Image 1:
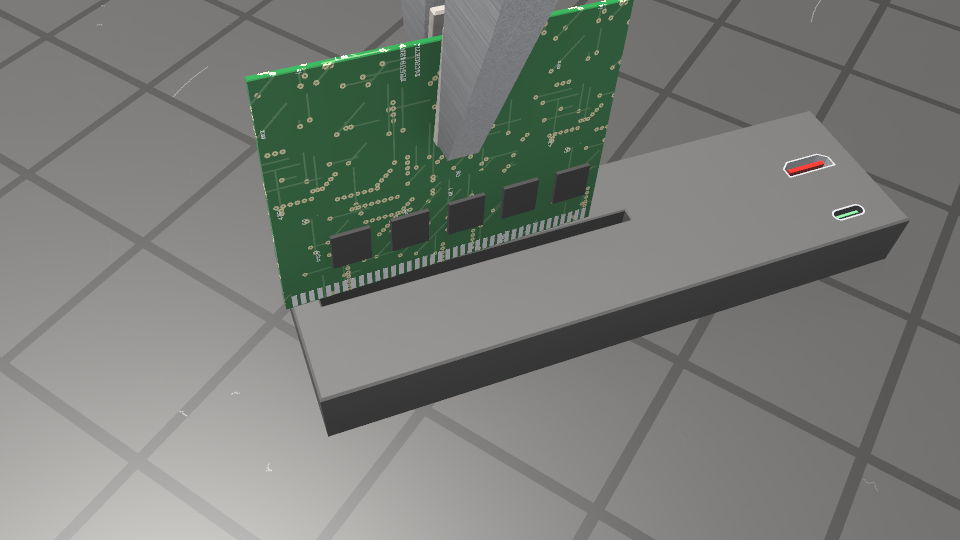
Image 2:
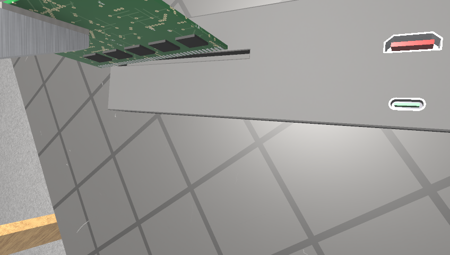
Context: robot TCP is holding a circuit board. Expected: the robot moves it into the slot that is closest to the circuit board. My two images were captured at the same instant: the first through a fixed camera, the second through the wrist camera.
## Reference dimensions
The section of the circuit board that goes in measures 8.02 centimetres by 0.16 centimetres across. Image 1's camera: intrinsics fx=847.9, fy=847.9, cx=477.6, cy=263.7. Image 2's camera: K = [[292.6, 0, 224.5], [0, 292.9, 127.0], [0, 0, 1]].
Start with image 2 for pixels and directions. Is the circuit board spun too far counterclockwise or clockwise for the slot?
Counterclockwise
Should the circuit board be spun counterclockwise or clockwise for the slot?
Clockwise
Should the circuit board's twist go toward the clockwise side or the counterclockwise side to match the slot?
clockwise
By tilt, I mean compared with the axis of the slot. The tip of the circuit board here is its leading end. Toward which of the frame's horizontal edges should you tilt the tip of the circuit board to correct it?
Toward the top edge
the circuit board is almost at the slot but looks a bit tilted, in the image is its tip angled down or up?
its tip is angled down.
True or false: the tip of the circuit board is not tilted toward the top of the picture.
True
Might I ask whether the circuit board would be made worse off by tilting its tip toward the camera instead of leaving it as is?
No
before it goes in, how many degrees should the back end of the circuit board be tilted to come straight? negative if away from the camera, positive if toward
-2°
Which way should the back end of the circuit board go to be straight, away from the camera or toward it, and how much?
Away from the camera, 2 degrees.
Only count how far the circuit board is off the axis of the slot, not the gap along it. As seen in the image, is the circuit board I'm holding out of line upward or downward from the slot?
downward
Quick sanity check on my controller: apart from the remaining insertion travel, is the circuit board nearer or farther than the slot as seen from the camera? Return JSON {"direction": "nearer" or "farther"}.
{"direction": "farther"}
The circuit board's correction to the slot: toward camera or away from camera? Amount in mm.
Toward camera, 9.1 mm.
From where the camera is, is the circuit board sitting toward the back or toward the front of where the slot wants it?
back
